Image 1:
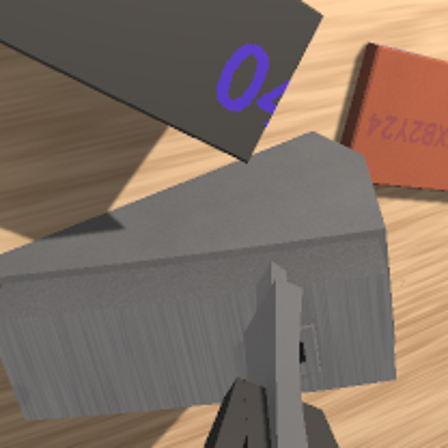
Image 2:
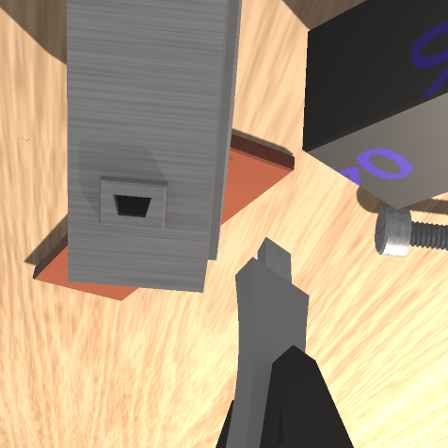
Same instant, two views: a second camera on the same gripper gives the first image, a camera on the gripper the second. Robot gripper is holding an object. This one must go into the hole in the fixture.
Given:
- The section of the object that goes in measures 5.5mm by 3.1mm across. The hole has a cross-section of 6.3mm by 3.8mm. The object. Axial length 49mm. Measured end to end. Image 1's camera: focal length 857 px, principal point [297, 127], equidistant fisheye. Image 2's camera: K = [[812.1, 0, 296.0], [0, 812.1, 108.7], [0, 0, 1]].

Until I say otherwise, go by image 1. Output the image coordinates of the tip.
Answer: [272, 276]

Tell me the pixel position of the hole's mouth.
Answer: [293, 353]

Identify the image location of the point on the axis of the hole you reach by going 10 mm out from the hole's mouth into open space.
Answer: [296, 387]

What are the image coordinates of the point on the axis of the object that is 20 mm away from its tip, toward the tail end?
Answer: [272, 351]

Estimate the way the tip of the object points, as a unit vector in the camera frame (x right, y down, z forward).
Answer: [-0.03, -0.39, 0.92]

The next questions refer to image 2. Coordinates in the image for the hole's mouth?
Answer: [131, 206]

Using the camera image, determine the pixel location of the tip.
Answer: [272, 250]

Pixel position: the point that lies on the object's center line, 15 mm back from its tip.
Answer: [272, 304]

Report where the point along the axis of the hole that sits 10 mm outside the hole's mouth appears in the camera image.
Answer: [122, 237]

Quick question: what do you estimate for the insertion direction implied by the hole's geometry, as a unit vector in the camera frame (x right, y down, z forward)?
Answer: [-0.02, -0.42, 0.91]

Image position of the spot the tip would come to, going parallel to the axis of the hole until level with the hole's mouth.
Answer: [273, 214]

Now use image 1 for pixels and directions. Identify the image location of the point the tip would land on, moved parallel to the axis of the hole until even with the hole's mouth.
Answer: [270, 240]

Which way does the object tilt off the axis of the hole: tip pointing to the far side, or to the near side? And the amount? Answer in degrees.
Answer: 0 deg

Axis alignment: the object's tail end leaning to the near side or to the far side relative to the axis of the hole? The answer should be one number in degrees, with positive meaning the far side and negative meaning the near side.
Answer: 0

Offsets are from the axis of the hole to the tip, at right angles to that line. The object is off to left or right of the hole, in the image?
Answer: Left

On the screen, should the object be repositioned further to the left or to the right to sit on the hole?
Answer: It should be repositioned further to the right.

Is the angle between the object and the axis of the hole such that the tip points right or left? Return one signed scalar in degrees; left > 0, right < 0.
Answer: -2

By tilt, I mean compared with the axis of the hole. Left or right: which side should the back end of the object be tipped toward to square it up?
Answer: Right

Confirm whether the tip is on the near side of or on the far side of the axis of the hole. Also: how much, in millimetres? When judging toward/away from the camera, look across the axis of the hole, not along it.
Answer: 26 mm to the near side

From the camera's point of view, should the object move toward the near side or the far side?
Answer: Toward the far side.

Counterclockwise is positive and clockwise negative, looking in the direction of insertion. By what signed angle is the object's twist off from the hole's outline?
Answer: -34°

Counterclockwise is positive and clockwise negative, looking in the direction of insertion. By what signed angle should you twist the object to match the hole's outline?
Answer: +34°
